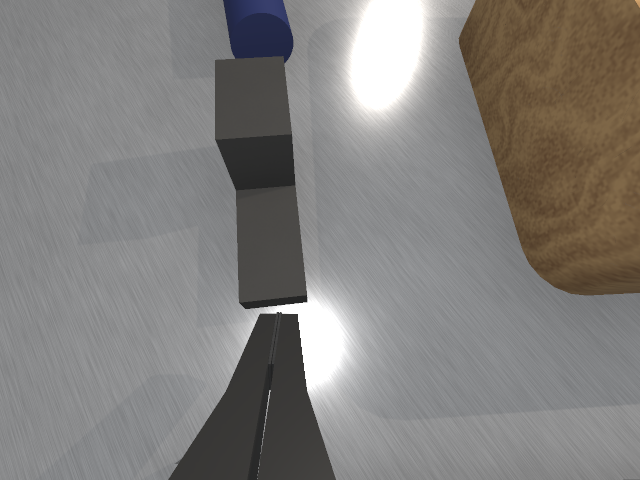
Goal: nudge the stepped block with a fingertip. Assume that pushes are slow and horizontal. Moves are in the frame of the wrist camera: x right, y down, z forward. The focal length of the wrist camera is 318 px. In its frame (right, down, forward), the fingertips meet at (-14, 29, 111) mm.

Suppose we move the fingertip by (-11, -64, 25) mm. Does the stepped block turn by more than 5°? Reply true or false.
false

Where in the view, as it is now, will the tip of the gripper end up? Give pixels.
(262, 158)

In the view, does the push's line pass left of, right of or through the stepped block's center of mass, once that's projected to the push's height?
Through it

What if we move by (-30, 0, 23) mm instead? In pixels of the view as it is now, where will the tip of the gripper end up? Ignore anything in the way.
(214, 309)
